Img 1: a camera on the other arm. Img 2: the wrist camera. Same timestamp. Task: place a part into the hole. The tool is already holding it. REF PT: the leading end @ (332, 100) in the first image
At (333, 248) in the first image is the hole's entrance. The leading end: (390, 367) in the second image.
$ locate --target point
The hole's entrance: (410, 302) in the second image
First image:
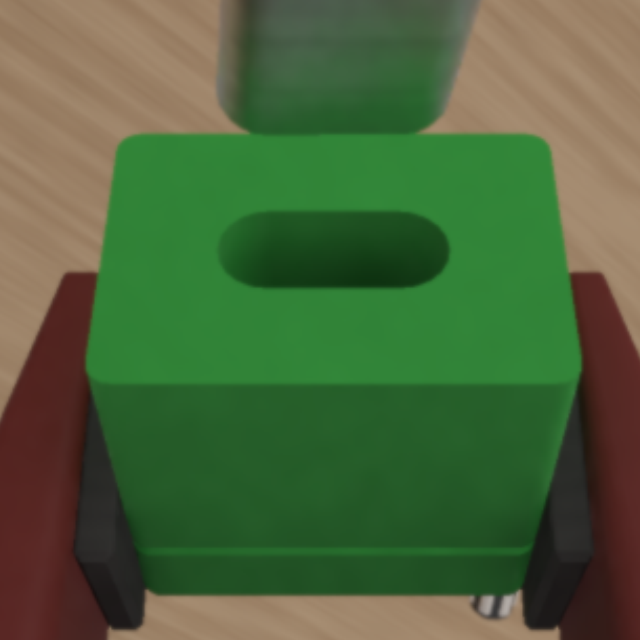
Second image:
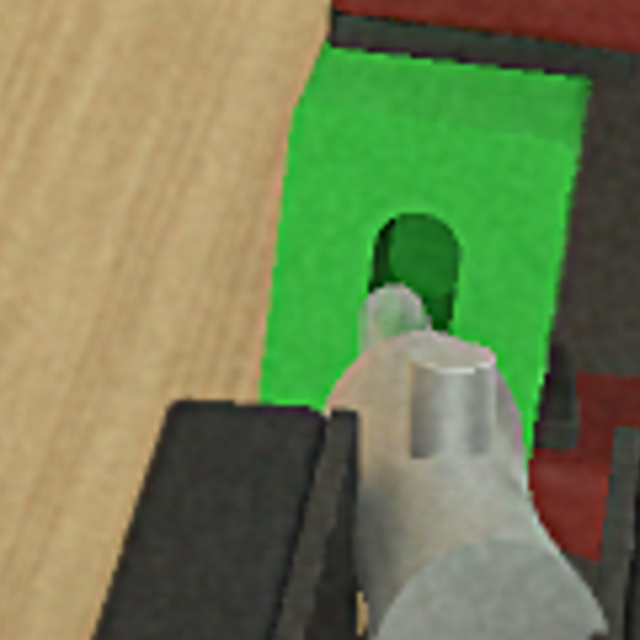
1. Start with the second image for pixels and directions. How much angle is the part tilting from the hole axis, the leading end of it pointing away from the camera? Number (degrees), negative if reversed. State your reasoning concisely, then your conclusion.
Leading end at (390, 367)
30 mm back along its center line: (449, 555)
If it were straight, that would be at (322, 602)
The difference has a component of 71.8 px closer to the camera
At about 16.89 px/mm, that's 71.8 / 16.89 = 4.3 mm
Its rear end leans asin(4.3 / 30) = 8° that way, so its leading end points farther from the camera
Answer: 8
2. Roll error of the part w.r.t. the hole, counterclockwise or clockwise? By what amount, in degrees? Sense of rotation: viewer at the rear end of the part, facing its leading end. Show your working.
Across its leading end, its midline runs from (359, 368) to (422, 367)
Matched to the hole, that would run from (359, 365) to (421, 370)
So it's rolled about 6° counterclockwise
Answer: 6° counterclockwise
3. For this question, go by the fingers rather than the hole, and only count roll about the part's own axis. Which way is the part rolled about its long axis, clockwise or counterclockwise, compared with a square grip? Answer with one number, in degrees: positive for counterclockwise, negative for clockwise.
1
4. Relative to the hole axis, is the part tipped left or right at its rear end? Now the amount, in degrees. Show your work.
Leading end at (390, 367)
30 mm back along its center line: (449, 555)
If it were straight, that would be at (322, 602)
The difference has a component of 108.9 px right
At about 19.12 px/mm, that's 108.9 / 19.12 = 5.7 mm
Its rear end leans asin(5.7 / 30) = 11° that way, so its leading end points left
Answer: 11° right
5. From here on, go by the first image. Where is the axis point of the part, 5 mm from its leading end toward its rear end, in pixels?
(345, 28)
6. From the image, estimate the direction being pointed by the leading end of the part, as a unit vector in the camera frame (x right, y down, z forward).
[-0.11, 0.38, 0.92]
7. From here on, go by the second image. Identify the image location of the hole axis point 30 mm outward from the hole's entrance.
(348, 514)
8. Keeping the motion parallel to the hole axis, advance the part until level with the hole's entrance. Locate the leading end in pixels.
(409, 302)
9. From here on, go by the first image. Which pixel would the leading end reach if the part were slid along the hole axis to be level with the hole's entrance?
(332, 248)
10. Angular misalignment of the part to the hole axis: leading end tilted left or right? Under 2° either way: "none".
left
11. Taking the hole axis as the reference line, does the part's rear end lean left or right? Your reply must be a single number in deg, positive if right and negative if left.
7
